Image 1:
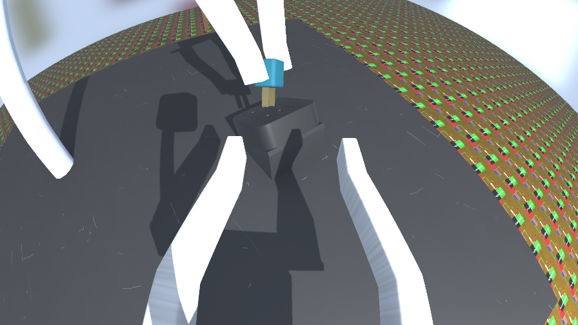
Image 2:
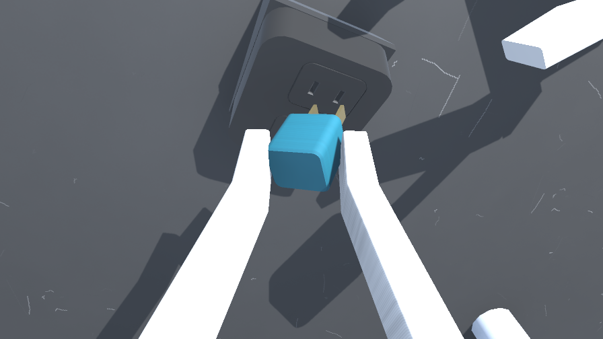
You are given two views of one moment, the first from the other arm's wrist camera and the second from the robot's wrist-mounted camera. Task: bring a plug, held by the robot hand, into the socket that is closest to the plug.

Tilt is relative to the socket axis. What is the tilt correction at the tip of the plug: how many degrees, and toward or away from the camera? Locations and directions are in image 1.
10° away from the camera
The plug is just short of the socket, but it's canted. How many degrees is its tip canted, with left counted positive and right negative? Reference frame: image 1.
+19°
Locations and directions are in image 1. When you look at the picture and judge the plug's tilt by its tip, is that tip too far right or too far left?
The tip is too far left.
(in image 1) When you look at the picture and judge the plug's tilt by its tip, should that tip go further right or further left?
The tip should go further right.
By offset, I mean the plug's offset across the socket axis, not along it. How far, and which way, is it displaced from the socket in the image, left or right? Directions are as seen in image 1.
4.1 mm left
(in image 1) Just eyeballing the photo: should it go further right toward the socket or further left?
It should go further right.
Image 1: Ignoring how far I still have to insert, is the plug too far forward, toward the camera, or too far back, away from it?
It's too far back.
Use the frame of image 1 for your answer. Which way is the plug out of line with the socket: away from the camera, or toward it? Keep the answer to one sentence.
It is out of line away from the camera.
